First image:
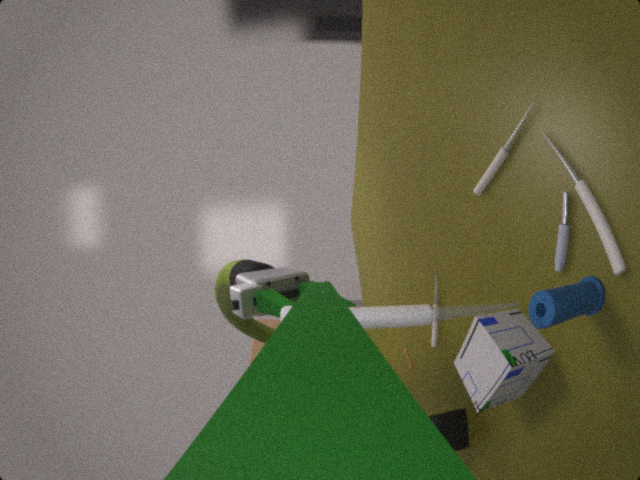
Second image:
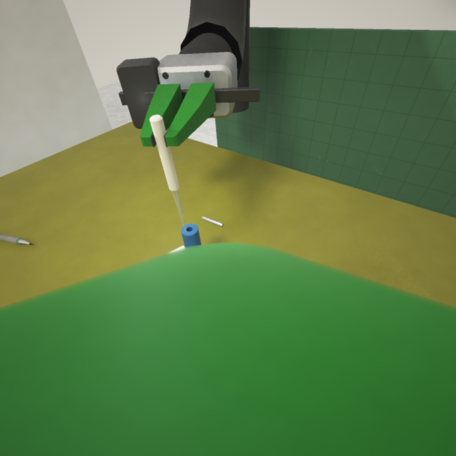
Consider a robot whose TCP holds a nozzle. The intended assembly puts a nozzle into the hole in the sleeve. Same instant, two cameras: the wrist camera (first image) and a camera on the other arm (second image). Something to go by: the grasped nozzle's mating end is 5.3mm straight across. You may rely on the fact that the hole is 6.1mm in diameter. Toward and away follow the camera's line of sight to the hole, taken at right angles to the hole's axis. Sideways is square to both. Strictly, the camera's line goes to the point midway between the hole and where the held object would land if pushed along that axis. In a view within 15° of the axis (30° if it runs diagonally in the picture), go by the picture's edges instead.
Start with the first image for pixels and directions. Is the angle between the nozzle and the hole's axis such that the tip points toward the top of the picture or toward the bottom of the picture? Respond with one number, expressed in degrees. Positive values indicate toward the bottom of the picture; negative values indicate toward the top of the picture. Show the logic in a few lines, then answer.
Tip at [520, 303]
50 mm back along its center line: [413, 315]
If it were straight, that would be at [415, 317]
The difference has a component of 2.5 px toward the top of the picture
At about 2.92 px/mm, that's 2.5 / 2.92 = 0.9 mm
Its back end leans asin(0.9 / 50) = 1° that way, so its tip points toward the bottom of the picture
Answer: 1
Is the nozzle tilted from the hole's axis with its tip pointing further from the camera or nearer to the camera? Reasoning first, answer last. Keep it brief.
If it were straight, the nozzle would be seen about 44° from end-on
It's seen about 46° from end-on
Its back end leans 46 - 44 = 2° further from the camera, so its tip points nearer to the camera
Answer: nearer
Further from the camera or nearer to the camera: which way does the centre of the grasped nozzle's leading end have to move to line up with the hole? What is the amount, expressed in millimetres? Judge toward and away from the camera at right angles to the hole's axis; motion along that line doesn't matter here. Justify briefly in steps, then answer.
The first image: tip at [520, 303], hole at [540, 310]
The second image: tip at [185, 230], hole at [189, 229]
Let g be the gap along the axis, d the offset away from the first image's camera, and s the offset downward in the first image
s ≈ -4.5 mm
In the first image it looks 8.6 mm out along the axis: 0.64 g + 0.77 d + 0.02 s = 8.6
In the second image it looks -0.5 mm out along the axis: 0.74 g - 0.66 d + 0.1 s = -0.5
Solving: g = 5.7 mm, d = 6.5 mm
Answer: nearer, 6.5 mm
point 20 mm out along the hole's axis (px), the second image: [185, 211]
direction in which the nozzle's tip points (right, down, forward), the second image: [0.06, 0.68, 0.73]
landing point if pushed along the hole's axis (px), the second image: [186, 235]
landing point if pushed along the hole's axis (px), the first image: [528, 301]
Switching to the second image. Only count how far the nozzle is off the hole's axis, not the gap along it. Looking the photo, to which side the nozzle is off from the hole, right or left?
Left
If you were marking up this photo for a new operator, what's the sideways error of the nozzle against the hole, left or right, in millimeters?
Left, 3.5 mm
